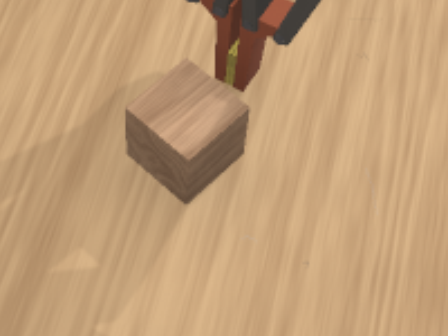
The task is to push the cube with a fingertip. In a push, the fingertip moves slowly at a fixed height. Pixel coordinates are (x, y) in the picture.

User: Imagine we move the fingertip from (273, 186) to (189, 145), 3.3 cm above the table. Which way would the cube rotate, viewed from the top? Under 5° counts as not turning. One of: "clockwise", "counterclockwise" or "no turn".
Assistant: clockwise
